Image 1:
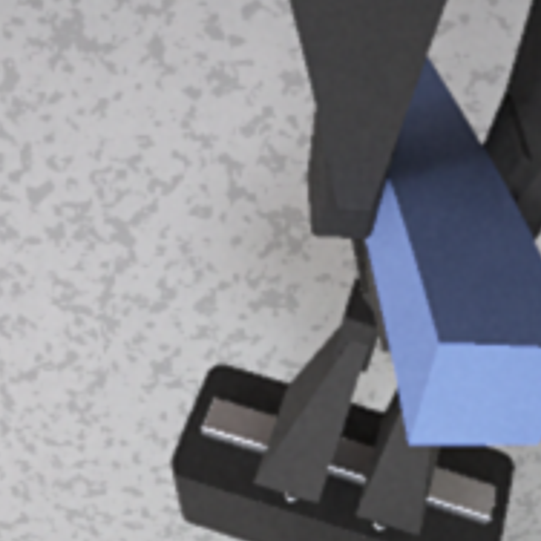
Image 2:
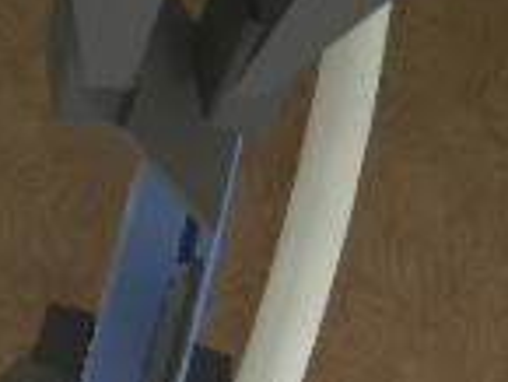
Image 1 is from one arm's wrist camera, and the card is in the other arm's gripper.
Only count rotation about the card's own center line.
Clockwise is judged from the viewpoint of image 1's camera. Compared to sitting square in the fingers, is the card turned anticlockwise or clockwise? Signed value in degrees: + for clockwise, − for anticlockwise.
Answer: -24
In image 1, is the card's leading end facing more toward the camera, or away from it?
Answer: toward
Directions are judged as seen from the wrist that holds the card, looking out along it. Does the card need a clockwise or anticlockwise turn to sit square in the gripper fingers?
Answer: anticlockwise
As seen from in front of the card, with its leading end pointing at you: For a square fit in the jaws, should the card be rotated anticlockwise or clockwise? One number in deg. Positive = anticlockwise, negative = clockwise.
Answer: -24
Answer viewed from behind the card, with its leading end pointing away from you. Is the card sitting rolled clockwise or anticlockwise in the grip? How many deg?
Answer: 24° clockwise
